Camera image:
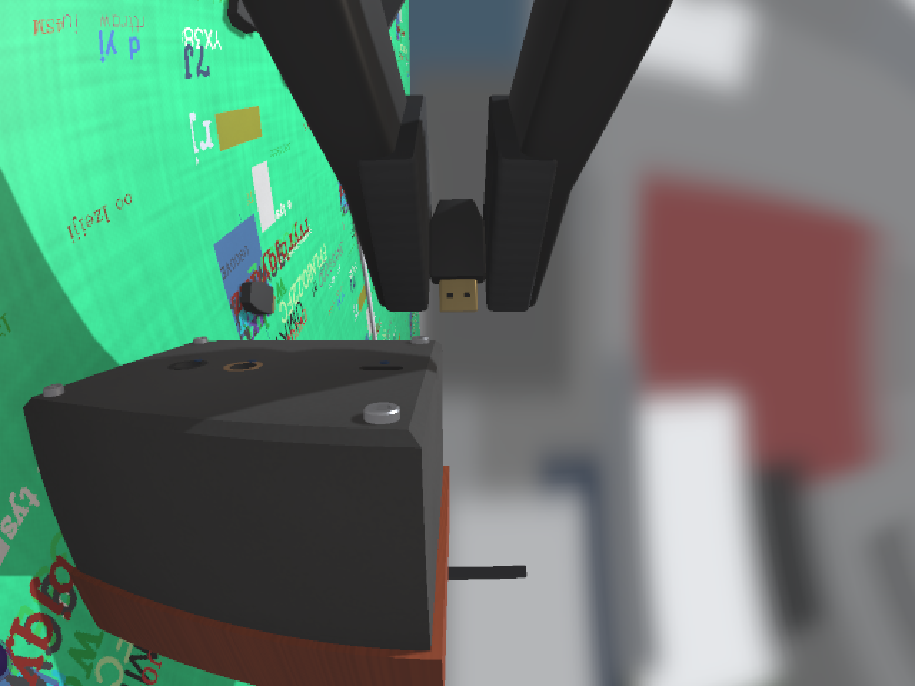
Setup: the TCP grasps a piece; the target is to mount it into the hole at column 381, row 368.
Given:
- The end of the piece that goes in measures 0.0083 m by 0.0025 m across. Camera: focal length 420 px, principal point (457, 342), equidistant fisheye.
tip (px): (458, 311)
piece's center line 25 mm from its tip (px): (456, 205)
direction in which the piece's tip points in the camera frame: [0.02, 0.99, -0.11]
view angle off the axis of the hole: 77°
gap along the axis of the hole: 10 mm
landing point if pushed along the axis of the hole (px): (458, 356)
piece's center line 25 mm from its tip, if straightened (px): (458, 195)
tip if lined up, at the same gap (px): (379, 317)
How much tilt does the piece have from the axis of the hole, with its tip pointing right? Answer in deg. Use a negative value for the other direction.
0
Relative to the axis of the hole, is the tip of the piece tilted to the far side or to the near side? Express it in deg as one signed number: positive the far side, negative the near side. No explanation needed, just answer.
-16
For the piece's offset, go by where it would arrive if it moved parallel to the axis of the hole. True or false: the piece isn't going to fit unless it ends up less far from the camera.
True
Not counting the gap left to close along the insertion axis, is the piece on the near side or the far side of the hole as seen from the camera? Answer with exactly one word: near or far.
far
